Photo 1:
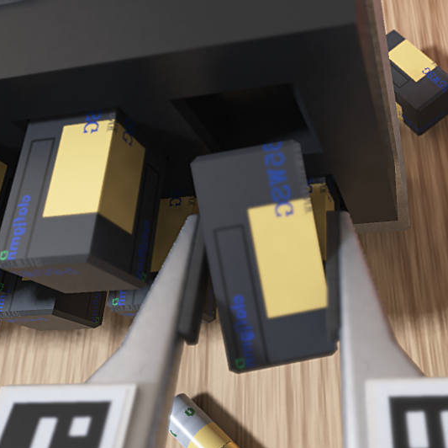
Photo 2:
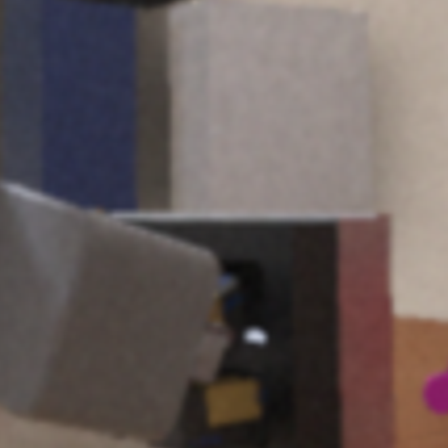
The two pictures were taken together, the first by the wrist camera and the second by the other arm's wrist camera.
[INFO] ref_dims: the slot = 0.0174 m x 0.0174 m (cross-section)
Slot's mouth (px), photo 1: x=252, y=128
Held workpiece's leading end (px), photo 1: x=250, y=155
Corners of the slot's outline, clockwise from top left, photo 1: x=180, y=103, x=288, y=88, x=314, y=149, x=224, y=159
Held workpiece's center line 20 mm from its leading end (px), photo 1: x=272, y=276
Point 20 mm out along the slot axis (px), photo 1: x=244, y=239
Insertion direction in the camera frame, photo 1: [0.00, -0.92, 0.38]
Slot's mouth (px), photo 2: x=236, y=298
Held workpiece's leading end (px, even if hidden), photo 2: x=220, y=299
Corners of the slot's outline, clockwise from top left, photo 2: x=214, y=263, x=259, y=265, x=260, y=334, x=215, y=329
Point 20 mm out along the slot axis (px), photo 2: x=174, y=304
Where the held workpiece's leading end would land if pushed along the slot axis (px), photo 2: x=236, y=298
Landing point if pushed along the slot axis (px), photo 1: x=252, y=127
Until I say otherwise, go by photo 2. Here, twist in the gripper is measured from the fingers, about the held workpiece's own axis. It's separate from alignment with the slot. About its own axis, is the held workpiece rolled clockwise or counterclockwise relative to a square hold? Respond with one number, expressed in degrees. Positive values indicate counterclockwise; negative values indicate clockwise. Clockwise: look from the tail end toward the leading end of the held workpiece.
-3.3
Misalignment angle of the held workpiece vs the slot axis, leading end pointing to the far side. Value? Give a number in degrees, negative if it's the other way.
3.3
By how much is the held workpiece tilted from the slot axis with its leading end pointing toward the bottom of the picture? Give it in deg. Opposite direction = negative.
-24.4
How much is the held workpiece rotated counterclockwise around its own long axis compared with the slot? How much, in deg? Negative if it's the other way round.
-12.1
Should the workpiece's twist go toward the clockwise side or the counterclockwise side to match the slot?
counterclockwise
